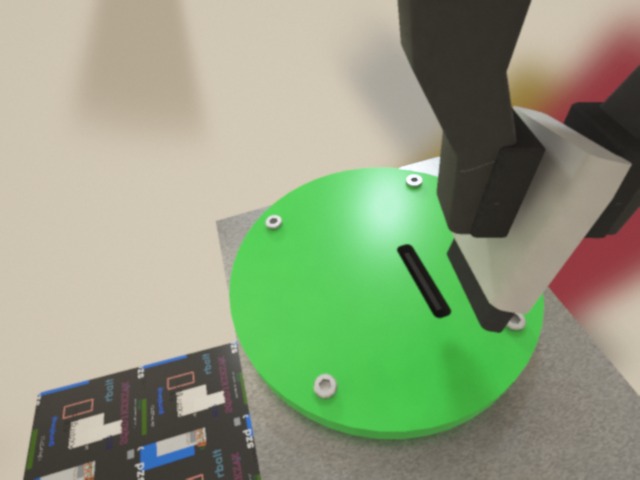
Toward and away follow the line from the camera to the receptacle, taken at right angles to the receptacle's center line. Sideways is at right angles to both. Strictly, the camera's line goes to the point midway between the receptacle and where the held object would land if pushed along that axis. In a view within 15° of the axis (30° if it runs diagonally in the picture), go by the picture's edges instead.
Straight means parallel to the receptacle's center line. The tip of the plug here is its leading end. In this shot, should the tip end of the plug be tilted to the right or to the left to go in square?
It should be tilted to the right.

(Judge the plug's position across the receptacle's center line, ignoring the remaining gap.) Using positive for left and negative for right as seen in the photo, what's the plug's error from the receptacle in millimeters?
-13 mm

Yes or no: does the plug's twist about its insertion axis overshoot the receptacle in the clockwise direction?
Yes

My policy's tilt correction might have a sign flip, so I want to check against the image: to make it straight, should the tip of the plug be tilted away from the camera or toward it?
The tip should be tilted away from the camera.

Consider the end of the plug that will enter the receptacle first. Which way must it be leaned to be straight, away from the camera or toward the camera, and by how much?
Away from the camera, 23°

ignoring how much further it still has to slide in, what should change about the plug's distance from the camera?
make it farther

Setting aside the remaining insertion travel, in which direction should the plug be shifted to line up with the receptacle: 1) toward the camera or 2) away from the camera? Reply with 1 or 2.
2
